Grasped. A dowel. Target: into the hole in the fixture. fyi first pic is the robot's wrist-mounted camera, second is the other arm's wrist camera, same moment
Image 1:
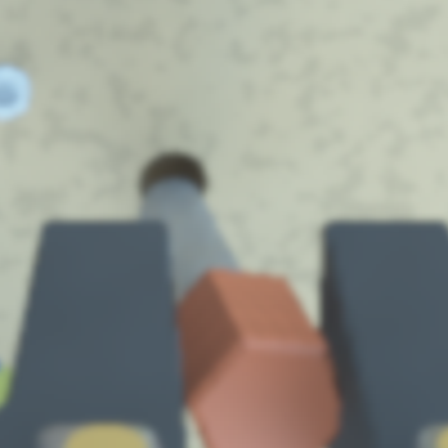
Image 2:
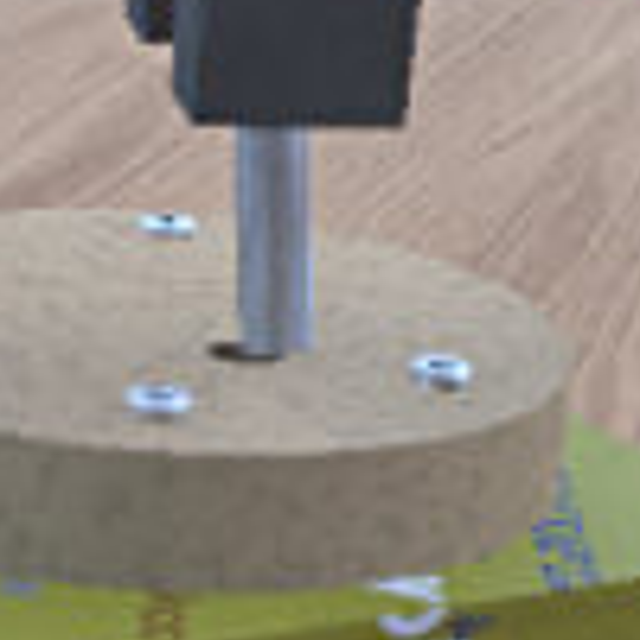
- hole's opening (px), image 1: (172, 182)
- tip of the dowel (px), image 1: (172, 211)
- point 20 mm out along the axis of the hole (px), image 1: (205, 311)
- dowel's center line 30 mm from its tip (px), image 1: (256, 382)
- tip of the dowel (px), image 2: (276, 346)
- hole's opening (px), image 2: (245, 353)
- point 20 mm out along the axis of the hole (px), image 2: (266, 83)
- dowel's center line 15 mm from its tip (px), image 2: (271, 142)
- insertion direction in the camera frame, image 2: [-0.06, 0.87, 0.49]
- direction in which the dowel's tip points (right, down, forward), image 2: [0.04, 0.90, 0.44]
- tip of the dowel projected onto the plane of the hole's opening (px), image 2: (276, 353)
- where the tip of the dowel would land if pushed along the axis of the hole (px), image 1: (171, 208)
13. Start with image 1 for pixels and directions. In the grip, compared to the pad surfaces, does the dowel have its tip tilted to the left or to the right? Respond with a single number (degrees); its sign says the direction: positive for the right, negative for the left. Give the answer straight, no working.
-8.2
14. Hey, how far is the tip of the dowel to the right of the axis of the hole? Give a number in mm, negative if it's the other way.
-0.6
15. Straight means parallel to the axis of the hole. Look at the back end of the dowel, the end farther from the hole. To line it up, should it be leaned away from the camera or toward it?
Away
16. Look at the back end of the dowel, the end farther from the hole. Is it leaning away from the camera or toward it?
Toward it
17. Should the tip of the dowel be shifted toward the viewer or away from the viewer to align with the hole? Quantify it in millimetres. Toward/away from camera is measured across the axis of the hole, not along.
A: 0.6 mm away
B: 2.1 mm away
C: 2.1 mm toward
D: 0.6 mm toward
C
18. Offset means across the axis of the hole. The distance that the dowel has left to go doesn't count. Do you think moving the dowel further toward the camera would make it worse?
No
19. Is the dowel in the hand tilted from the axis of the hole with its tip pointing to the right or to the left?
left
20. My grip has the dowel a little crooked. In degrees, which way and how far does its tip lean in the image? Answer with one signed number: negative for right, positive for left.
5.2°
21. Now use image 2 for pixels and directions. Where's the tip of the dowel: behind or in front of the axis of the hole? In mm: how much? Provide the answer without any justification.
behind, 0.4 mm
